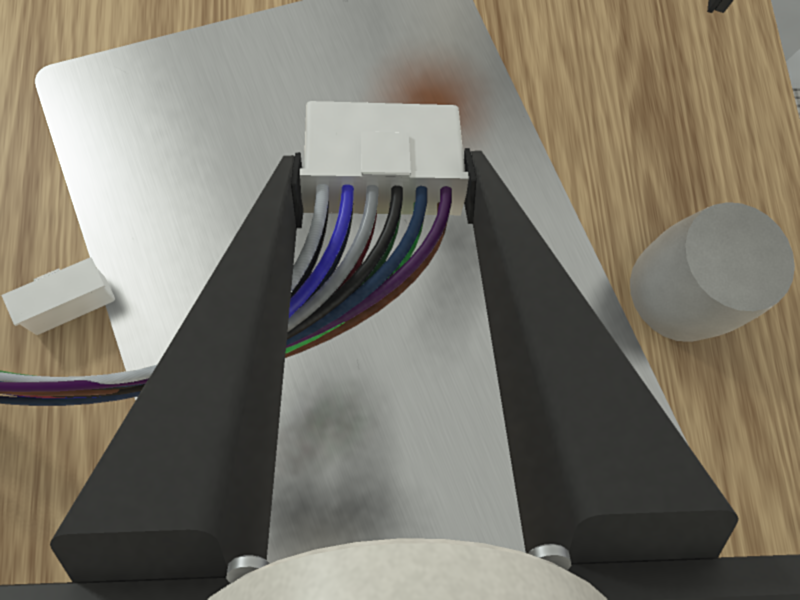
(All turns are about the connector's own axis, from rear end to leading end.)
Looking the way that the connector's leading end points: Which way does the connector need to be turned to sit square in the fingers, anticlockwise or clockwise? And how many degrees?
4° anticlockwise
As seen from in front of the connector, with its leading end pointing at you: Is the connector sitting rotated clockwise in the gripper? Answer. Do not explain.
No
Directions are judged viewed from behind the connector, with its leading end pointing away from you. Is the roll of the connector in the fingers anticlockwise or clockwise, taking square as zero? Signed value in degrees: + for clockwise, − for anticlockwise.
+4
